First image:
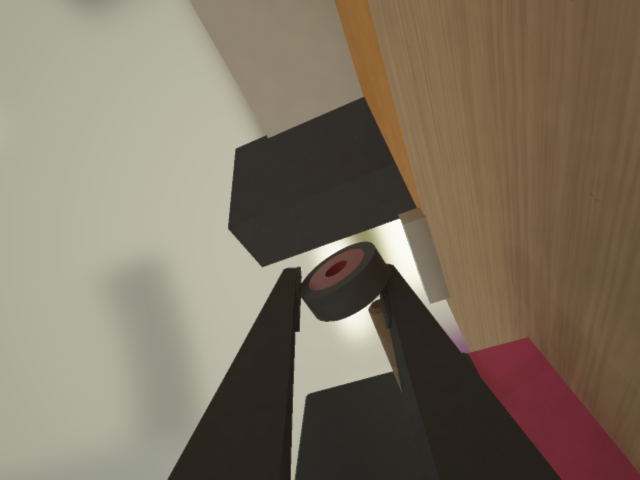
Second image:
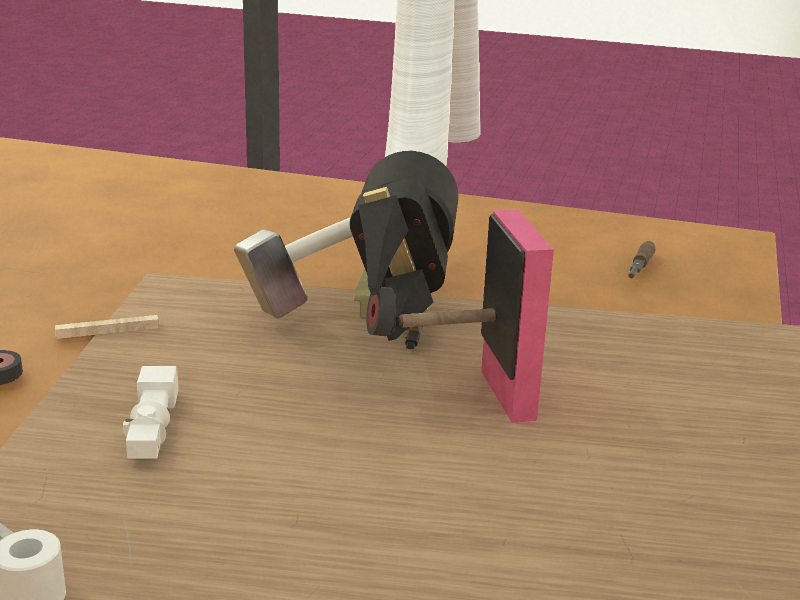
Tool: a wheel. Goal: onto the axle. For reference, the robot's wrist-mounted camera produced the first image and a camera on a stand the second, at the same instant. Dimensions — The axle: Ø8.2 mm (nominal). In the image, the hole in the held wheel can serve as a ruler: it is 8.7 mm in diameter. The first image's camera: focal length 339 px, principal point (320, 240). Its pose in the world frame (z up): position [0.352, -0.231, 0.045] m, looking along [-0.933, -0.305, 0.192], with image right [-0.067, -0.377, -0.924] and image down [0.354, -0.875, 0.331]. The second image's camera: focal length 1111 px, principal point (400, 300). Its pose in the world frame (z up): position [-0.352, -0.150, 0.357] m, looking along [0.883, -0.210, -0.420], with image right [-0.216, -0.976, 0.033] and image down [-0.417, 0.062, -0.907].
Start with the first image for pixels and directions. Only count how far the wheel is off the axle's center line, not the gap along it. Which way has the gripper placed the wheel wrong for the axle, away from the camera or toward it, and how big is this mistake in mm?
Away from the camera, 1.9 mm.
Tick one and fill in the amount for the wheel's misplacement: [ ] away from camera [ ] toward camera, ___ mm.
Away from camera, 1.9 mm
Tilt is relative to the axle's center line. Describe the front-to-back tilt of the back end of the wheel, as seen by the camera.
Leaning away from the camera
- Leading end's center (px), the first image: (351, 291)
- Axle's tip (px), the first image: (378, 303)
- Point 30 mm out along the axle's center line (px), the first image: (347, 226)
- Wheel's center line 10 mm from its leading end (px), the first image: (336, 269)
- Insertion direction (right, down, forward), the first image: [0.38, 0.87, 0.30]
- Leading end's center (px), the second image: (389, 312)
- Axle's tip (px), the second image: (399, 321)
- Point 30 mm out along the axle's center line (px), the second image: (351, 324)
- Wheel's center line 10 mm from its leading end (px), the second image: (373, 310)
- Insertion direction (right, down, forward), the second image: [0.98, -0.06, 0.21]
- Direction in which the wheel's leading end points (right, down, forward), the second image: [0.95, 0.11, 0.29]
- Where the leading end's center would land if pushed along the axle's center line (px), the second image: (400, 311)
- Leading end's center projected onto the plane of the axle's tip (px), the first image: (358, 308)
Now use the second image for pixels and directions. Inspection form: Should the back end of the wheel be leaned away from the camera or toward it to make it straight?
The back end should be leaned 5° away from the camera.
